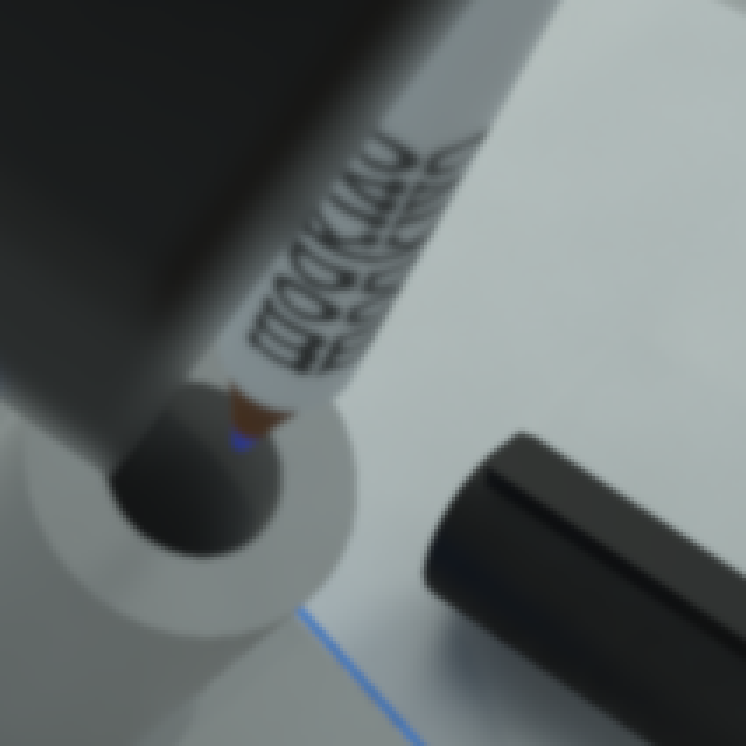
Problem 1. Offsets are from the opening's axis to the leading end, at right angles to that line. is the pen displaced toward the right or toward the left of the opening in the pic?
toward the right
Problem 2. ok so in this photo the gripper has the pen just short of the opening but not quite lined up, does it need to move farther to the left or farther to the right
farther to the left
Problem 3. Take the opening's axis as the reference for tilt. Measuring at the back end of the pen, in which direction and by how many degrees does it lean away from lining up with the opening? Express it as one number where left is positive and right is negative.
+10°
